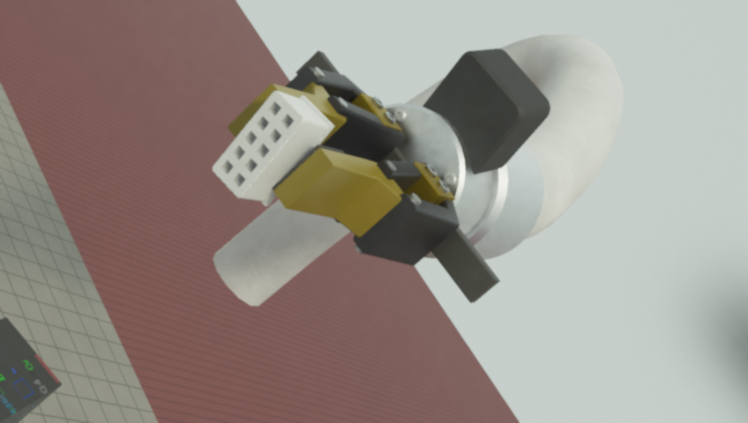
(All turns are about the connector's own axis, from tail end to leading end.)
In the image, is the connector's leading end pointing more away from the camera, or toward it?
Toward
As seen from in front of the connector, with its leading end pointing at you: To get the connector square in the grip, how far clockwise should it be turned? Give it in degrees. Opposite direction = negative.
8
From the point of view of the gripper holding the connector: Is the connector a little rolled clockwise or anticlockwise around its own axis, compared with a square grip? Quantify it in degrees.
8° clockwise
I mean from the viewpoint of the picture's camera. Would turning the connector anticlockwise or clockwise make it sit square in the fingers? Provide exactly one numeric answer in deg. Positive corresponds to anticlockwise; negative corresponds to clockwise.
-8
